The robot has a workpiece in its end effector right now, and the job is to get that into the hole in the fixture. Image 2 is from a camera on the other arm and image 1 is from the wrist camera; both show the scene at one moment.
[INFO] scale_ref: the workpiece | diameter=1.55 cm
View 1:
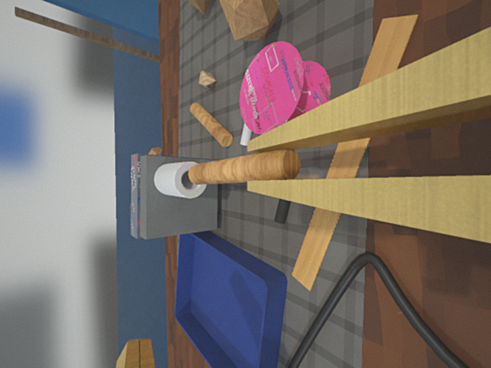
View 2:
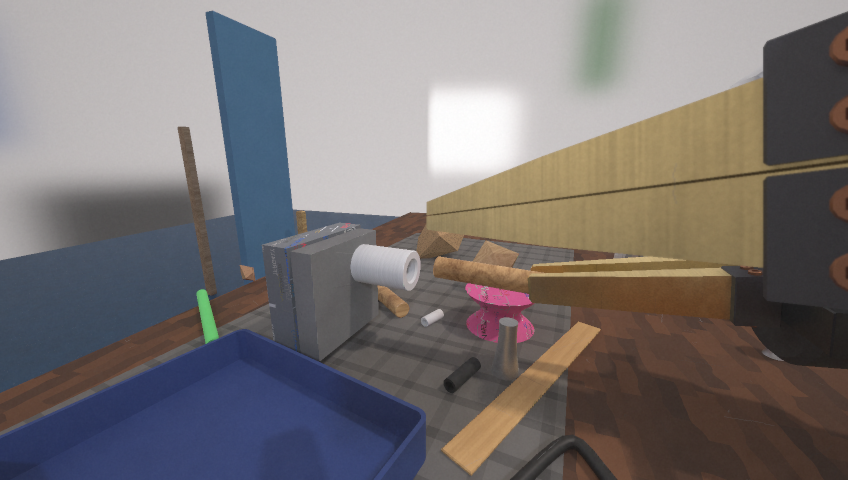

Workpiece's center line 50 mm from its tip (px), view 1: [240, 169]
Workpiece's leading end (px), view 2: [436, 266]
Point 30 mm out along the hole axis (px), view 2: [450, 277]

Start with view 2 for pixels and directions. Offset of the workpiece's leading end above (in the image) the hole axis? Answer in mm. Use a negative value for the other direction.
+5.7
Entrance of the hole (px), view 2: [412, 270]
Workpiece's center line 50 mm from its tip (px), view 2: [505, 278]
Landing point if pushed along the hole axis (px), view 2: [414, 263]
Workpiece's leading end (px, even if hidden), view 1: [197, 174]

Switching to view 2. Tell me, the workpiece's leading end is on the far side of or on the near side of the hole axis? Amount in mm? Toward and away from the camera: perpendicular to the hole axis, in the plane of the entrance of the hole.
Far side, 2.3 mm
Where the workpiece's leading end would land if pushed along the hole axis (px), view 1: [186, 174]
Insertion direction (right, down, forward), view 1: [-0.64, -0.03, 0.77]

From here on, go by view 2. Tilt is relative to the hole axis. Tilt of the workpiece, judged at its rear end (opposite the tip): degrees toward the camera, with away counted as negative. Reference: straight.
-3.8°

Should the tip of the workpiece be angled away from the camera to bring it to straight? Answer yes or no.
yes
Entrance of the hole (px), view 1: [191, 179]
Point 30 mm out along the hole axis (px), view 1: [210, 180]
